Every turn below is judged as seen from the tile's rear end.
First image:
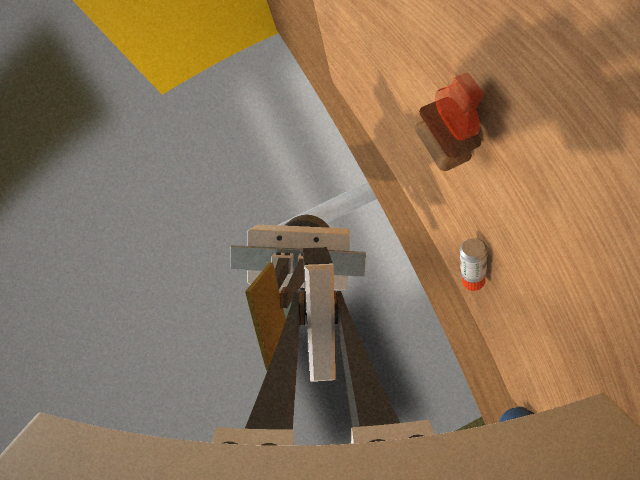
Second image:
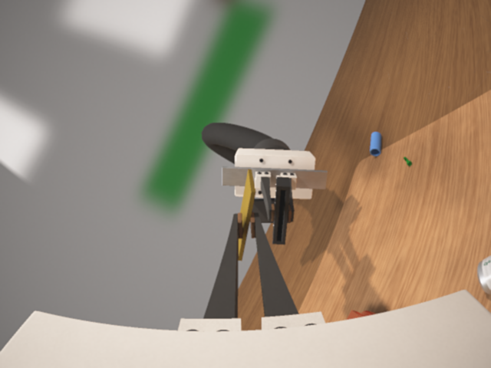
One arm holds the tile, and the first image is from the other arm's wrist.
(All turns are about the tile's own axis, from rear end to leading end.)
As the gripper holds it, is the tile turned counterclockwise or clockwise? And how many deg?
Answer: clockwise, 12.8°

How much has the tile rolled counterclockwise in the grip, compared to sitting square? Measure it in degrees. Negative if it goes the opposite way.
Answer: -12.8
